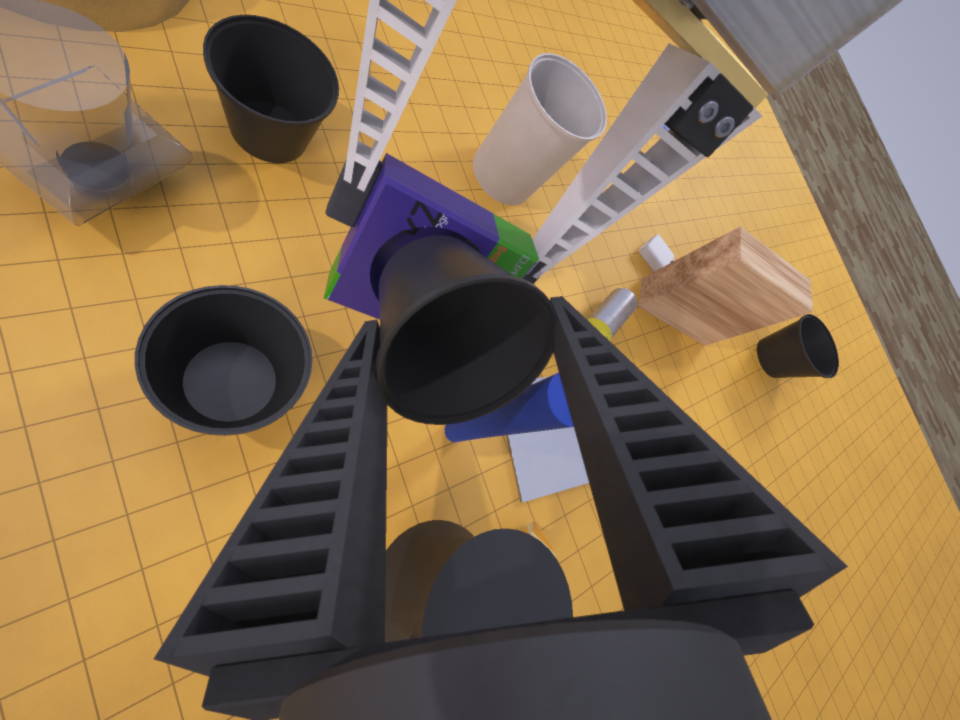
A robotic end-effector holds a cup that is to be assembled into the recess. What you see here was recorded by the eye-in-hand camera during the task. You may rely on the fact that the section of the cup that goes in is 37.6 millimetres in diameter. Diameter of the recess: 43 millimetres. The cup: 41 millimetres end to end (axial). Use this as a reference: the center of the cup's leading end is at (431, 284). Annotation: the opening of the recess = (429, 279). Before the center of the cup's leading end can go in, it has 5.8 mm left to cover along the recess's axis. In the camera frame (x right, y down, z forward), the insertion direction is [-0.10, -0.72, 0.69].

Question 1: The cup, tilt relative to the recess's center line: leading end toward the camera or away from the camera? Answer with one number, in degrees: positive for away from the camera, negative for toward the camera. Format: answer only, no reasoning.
2

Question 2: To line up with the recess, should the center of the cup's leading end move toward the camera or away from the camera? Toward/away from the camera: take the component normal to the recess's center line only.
Away

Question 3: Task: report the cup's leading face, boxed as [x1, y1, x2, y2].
[378, 235, 481, 326]

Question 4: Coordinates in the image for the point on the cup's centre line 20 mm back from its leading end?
(449, 318)

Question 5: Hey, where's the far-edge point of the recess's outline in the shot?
(432, 324)

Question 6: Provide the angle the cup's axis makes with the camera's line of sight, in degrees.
37 degrees

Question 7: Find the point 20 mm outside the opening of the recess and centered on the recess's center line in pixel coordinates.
(431, 315)

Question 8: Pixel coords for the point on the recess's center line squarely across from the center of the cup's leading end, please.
(430, 289)

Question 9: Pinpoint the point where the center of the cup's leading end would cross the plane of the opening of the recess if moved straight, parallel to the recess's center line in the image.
(431, 274)
